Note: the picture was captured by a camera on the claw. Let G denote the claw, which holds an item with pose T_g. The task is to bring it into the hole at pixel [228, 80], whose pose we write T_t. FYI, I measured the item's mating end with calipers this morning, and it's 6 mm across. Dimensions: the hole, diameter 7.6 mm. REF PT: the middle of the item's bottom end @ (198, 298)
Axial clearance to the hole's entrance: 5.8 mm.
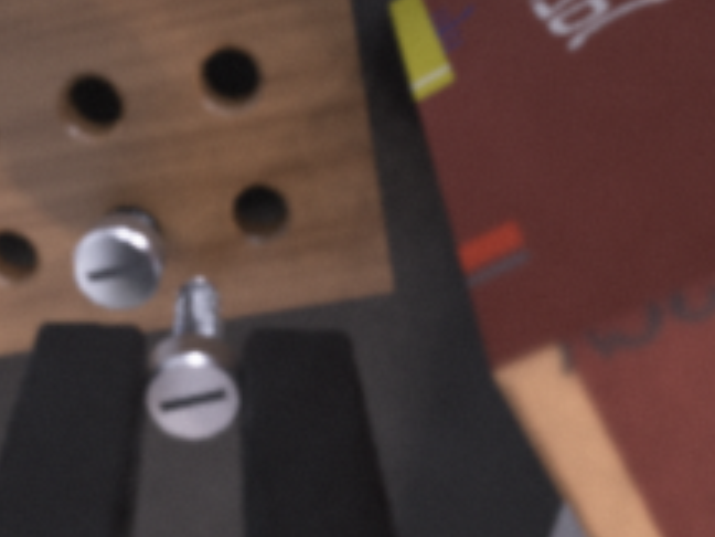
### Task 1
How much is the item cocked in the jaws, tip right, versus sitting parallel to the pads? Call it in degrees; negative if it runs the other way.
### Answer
0.8

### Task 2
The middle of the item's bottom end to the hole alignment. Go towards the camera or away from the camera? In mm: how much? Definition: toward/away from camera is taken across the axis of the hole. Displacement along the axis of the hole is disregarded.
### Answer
Towards, 27.5 mm

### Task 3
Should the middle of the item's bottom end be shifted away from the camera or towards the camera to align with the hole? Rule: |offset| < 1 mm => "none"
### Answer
Towards
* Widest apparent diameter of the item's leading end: 43 px
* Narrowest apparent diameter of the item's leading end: 38 px
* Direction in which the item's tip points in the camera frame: [0.00, -0.54, 0.84]
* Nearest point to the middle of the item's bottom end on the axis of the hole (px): (224, 93)
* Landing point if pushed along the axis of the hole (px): (203, 279)
